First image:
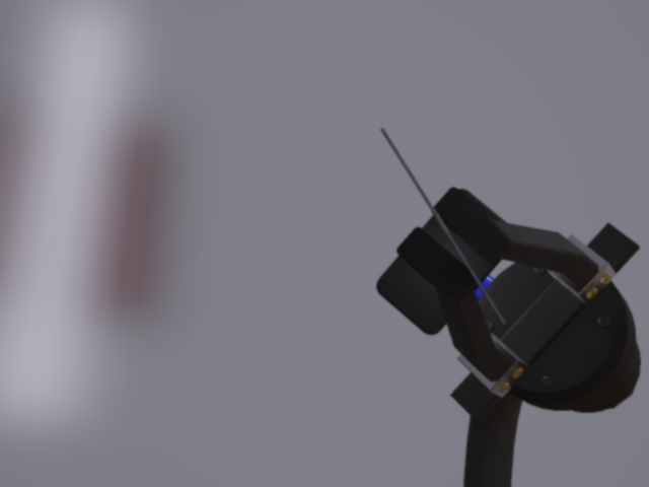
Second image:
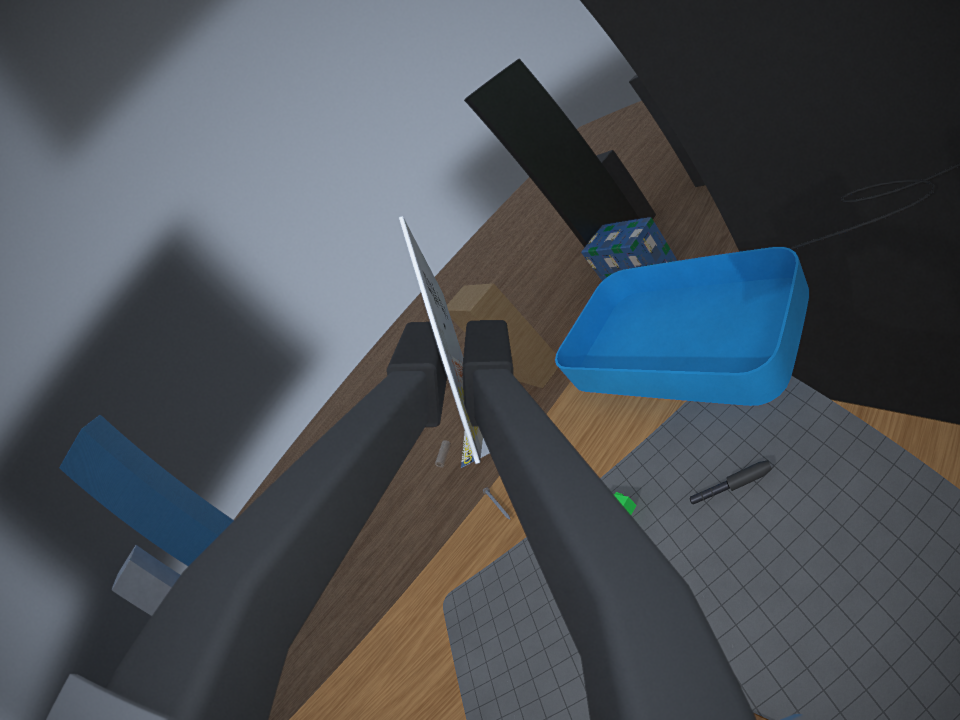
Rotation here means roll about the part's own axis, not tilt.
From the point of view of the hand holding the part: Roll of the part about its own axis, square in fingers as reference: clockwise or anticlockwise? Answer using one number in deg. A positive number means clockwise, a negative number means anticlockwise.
-17
